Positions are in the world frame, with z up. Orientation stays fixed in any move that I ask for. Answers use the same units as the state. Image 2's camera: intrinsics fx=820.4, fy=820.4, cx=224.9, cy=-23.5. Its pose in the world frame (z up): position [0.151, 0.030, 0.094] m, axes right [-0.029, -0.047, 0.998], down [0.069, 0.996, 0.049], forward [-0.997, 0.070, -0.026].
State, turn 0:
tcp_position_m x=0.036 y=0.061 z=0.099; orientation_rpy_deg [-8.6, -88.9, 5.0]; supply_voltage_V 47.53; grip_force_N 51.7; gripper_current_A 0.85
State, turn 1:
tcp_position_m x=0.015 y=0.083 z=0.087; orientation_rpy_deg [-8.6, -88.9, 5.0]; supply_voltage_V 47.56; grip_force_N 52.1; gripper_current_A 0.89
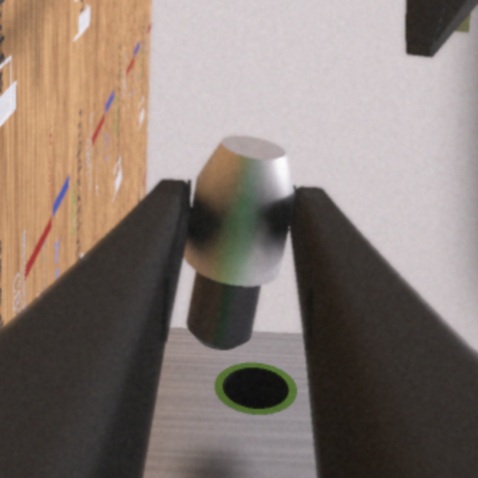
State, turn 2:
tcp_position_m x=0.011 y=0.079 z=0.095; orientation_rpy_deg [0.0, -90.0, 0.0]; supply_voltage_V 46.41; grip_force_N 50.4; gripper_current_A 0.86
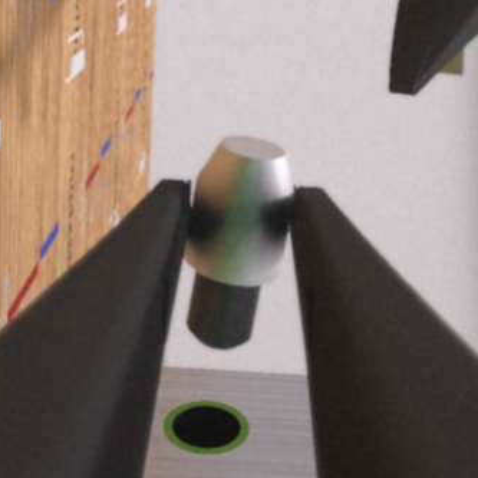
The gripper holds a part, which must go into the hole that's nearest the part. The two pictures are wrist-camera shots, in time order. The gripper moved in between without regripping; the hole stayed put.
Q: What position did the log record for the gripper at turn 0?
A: x=0.036 y=0.061 z=0.099
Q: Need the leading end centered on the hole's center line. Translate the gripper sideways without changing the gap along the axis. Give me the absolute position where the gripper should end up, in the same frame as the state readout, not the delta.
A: x=0.012 y=0.079 z=0.094
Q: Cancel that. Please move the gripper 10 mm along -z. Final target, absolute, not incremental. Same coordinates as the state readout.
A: x=0.011 y=0.079 z=0.085
